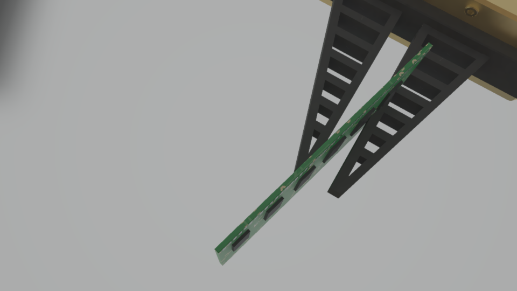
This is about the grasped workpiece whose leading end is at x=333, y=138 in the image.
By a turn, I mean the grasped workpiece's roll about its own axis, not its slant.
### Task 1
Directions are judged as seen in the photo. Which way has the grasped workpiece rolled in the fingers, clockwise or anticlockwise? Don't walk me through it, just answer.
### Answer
Clockwise
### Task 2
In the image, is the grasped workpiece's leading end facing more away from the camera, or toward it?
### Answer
Toward
